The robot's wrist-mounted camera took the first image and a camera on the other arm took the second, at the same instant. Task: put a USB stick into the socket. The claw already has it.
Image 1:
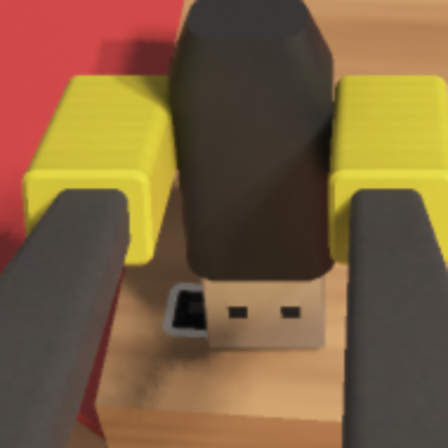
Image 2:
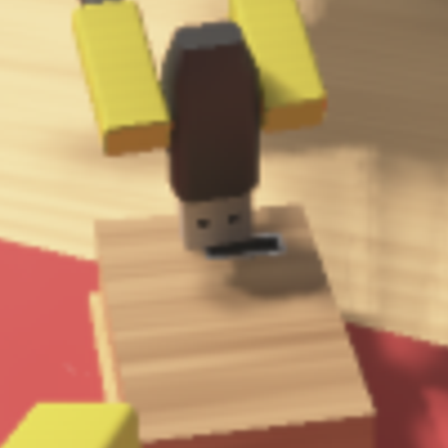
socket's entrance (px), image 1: [232, 312]
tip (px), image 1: [267, 332]
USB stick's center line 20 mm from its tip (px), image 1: [259, 194]
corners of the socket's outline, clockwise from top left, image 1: [178, 290], [293, 296], [287, 335], [171, 328]
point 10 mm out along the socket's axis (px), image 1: [222, 258]
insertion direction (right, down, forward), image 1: [0.04, 0.64, 0.77]
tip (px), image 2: [216, 237]
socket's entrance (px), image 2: [243, 246]
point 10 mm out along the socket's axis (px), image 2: [242, 196]
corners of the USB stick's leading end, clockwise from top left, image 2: [179, 234], [247, 222], [254, 240], [185, 252]
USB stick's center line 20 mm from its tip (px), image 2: [213, 146]
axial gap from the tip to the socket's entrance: 1 mm
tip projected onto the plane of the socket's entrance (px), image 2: [217, 240]
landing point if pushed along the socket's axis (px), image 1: [268, 335]

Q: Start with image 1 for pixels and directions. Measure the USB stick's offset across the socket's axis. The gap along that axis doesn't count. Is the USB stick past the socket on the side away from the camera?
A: No

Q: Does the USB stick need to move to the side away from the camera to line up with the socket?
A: Yes

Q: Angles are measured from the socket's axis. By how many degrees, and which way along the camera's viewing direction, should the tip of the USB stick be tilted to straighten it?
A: 8° away from the camera

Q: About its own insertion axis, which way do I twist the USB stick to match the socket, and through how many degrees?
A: Clockwise, through 6 degrees.

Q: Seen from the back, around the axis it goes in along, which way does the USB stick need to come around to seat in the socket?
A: Clockwise

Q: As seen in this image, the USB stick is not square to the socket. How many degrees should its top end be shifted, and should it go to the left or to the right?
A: 4 degrees, to the left

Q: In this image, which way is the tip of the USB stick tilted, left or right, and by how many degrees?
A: Left, 4 degrees
